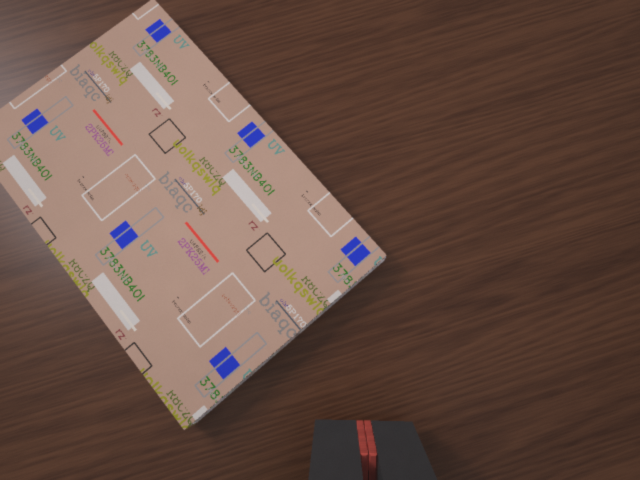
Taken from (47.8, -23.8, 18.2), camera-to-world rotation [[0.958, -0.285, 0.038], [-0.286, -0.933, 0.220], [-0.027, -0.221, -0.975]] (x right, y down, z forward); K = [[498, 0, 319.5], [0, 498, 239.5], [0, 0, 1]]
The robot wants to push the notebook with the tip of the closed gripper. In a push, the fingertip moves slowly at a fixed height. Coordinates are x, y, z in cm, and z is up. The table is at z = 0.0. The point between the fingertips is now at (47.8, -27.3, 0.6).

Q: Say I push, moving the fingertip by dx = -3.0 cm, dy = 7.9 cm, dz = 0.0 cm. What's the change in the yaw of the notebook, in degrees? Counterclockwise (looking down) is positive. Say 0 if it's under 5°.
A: 0
